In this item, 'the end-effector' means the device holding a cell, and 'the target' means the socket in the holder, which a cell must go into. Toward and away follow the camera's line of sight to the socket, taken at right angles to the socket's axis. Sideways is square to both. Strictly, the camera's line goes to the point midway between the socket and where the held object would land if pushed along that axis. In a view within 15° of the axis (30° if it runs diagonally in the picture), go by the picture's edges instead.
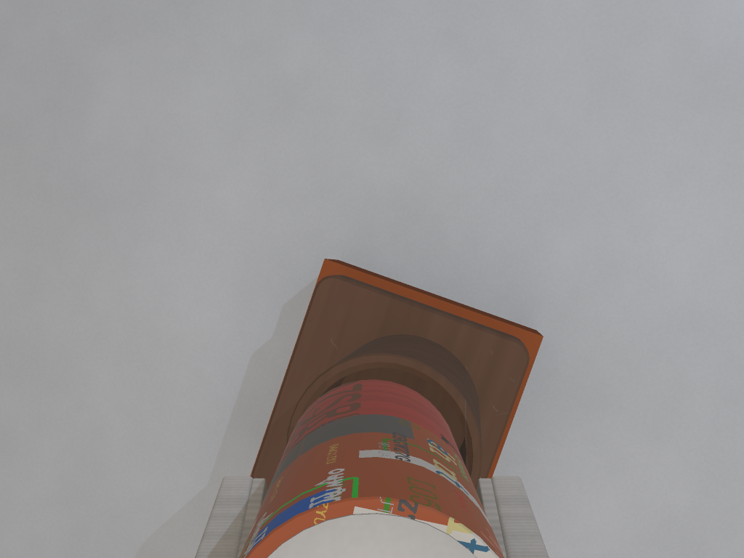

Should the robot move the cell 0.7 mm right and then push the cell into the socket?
No. Swing the cell's back end 8° left, pivoting on its tip. Then make that move, and slide it straight in.
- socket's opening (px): [381, 452]
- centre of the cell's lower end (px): [371, 463]
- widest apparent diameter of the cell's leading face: 171 px
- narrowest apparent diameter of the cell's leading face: 167 px
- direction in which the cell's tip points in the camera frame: [0.00, -0.05, 1.00]
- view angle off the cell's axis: 18°
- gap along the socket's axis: 9.4 mm
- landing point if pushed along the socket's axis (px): [378, 451]
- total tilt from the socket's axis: 9°
